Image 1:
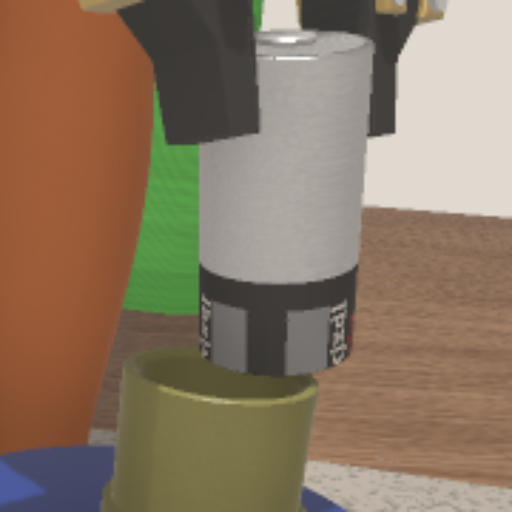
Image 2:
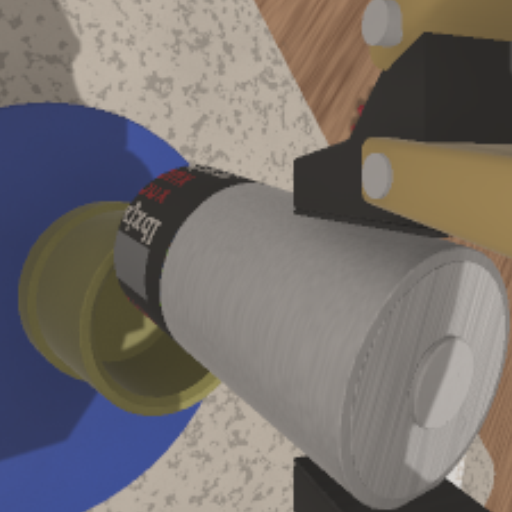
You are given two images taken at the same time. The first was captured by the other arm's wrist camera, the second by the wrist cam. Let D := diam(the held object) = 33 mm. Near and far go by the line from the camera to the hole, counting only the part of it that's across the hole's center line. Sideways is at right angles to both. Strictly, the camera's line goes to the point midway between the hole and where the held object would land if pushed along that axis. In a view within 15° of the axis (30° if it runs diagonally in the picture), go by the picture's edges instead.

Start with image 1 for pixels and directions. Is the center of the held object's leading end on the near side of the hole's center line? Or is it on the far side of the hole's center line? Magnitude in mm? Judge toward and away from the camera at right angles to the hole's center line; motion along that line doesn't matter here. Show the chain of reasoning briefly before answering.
Image 1: tip at (275, 347), hole at (221, 372)
Image 2: tip at (188, 242), hole at (175, 315)
Let g be the gap along the axis, d the offset away from image 1's camera, and s the offset to the right in image 1
s ≈ 10.7 mm
In image 1 it looks 6.5 mm out along the axis: 0.96 g + 0.26 d - 0.01 s = 6.5
In image 2 it looks -3.7 mm out along the axis: 0.53 g - 0.78 d + 0.33 s = -3.7
Solving: g = 3.7 mm, d = 11.8 mm
Final answer: far side, 11.8 mm
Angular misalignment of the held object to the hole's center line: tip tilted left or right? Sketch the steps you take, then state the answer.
Tip at (275, 347)
50 mm back along its center line: (283, 103)
If it were straight, that would be at (311, 100)
The difference has a component of 27.2 px left
At about 5.09 px/mm, that's 27.2 / 5.09 = 5.3 mm
Its rear end leans asin(5.3 / 50) = 6° that way, so its tip points right
Final answer: right
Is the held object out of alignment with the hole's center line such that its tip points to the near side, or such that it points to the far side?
far side
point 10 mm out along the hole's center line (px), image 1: (227, 325)
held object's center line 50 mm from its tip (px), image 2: (369, 342)
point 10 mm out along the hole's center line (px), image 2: (200, 326)
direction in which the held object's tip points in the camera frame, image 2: [-0.58, -0.17, 0.79]
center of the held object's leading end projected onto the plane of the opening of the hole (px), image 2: (179, 241)
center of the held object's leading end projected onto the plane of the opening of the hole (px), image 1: (272, 364)
